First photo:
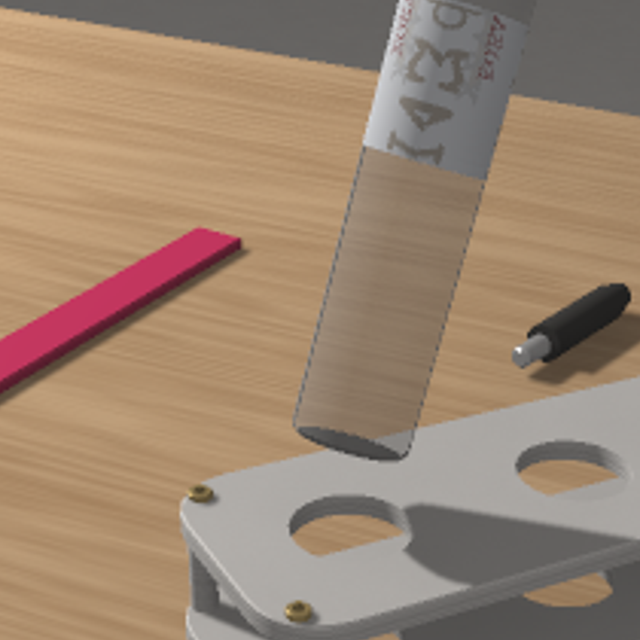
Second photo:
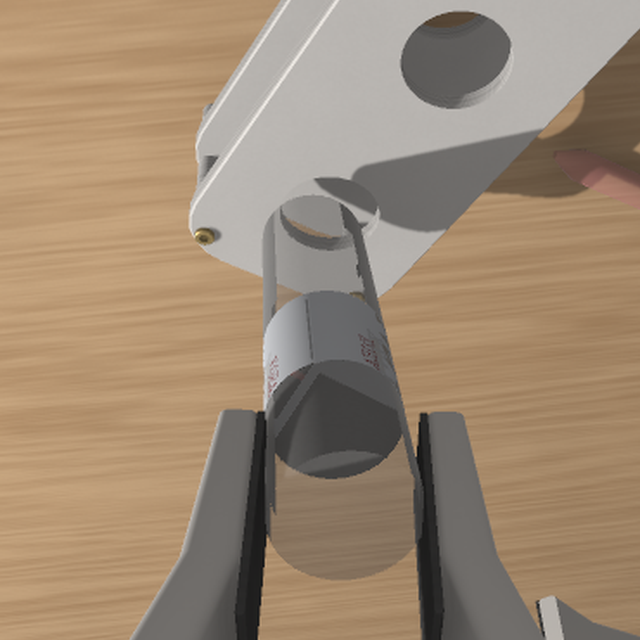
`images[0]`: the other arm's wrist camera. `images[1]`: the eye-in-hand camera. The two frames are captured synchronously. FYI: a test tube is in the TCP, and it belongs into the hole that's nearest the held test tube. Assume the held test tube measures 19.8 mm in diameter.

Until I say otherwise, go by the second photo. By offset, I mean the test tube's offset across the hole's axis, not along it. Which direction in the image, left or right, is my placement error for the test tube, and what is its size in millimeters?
Left, 4 mm
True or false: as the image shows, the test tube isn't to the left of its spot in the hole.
False
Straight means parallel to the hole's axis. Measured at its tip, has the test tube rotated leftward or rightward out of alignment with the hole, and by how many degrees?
Leftward, 3°
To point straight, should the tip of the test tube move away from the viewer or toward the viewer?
toward
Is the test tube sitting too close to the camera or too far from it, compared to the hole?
Too close
